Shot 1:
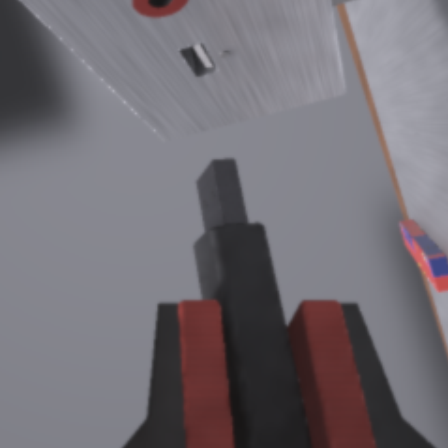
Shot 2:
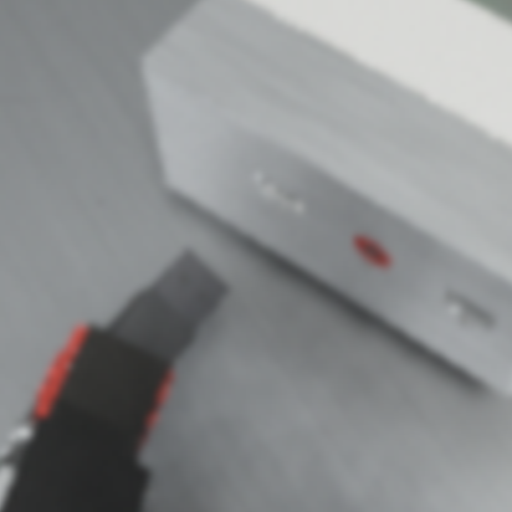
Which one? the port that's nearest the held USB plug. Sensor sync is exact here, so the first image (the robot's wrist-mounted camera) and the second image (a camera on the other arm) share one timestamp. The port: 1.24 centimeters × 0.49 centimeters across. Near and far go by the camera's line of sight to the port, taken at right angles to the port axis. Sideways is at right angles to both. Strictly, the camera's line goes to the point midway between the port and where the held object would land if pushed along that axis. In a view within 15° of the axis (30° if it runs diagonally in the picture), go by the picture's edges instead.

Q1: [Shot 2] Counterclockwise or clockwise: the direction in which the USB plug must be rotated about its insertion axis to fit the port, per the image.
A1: counterclockwise
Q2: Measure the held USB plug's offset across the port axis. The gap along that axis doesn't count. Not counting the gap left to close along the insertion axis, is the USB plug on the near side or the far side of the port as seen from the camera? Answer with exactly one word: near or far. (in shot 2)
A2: near
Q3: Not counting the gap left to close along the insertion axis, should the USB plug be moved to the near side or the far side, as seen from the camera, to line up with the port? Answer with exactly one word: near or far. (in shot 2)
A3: far
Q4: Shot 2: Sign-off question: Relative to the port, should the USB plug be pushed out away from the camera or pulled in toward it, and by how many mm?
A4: Out away from the camera, 0.6 mm
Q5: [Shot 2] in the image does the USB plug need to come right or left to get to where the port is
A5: right
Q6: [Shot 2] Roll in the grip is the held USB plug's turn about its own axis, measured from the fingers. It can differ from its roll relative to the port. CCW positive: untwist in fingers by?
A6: +8°
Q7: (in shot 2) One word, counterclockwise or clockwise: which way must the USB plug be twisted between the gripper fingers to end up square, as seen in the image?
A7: counterclockwise
